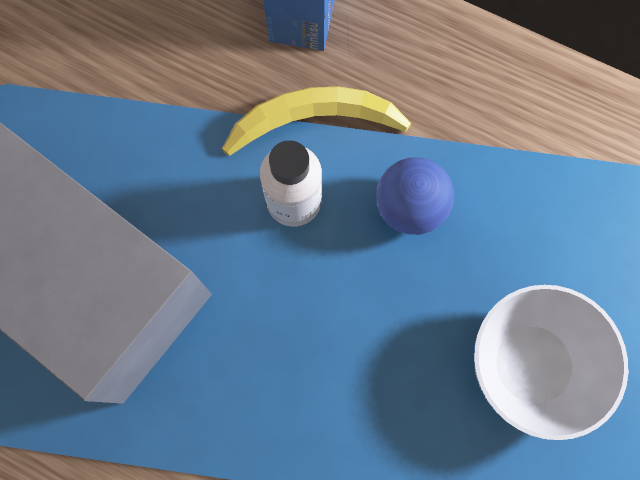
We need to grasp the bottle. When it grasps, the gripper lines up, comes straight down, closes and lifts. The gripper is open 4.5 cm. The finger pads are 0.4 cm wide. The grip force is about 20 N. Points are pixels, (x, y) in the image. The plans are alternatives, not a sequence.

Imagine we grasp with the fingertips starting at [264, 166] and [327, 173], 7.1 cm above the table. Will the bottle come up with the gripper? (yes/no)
yes

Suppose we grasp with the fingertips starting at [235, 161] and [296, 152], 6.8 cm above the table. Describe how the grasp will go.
A finger hits the bottle on the way in.

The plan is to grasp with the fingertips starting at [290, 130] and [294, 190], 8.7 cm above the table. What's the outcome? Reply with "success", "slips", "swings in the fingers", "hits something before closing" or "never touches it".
success

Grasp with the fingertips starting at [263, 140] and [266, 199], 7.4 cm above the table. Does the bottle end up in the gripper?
No

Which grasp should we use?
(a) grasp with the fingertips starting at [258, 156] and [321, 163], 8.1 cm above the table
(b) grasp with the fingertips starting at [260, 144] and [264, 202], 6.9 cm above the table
(a)

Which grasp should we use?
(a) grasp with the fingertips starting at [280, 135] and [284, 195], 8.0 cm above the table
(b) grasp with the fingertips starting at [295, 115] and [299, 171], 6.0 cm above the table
(a)

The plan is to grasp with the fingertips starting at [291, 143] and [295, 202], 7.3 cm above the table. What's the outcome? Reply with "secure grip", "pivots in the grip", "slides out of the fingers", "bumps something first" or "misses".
secure grip

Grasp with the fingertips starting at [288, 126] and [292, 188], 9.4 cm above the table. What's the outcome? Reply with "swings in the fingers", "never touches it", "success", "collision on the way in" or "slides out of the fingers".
never touches it

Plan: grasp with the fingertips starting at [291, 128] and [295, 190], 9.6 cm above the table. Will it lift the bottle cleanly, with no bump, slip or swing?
No
